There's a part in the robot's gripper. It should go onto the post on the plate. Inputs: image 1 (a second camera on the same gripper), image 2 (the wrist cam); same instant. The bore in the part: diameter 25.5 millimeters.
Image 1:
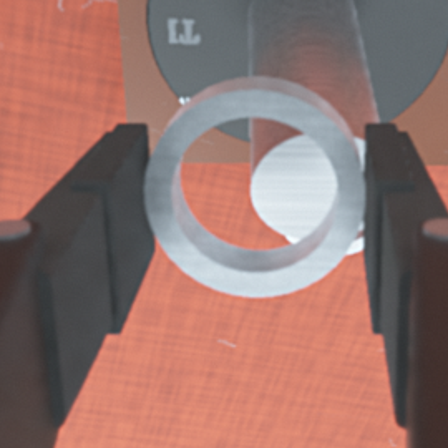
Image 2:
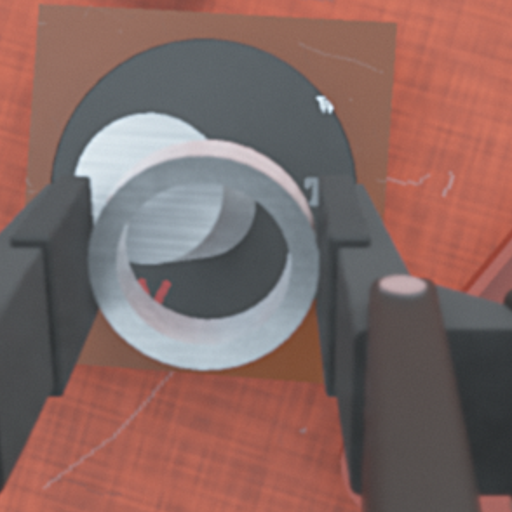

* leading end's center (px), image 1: x=258, y=177
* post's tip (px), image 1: x=321, y=189
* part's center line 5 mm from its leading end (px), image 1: x=256, y=188
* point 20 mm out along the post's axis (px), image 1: x=330, y=269
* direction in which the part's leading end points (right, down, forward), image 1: [0.00, -0.33, 0.94]
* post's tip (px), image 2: x=148, y=188
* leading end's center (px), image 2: x=207, y=245
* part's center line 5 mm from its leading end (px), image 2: x=205, y=256
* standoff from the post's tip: 7.5 mm
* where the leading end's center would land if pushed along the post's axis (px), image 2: x=213, y=245
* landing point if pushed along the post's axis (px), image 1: x=257, y=150
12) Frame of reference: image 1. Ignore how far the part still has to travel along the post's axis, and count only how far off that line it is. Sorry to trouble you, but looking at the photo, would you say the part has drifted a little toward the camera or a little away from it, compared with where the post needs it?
toward
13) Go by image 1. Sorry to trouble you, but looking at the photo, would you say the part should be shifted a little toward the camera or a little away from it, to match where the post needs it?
away
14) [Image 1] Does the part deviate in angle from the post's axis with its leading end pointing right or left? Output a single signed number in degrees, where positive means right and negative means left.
3
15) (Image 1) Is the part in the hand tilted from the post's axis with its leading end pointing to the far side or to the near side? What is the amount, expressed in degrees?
20 degrees to the far side
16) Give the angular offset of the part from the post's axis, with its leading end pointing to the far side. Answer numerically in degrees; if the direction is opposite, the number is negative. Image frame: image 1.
20
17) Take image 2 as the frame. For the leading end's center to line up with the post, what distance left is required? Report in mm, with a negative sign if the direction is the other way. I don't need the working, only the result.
10.8
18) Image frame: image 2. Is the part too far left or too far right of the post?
right
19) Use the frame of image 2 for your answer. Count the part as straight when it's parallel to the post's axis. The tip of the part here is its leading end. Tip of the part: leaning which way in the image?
Left
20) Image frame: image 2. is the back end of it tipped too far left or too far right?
right
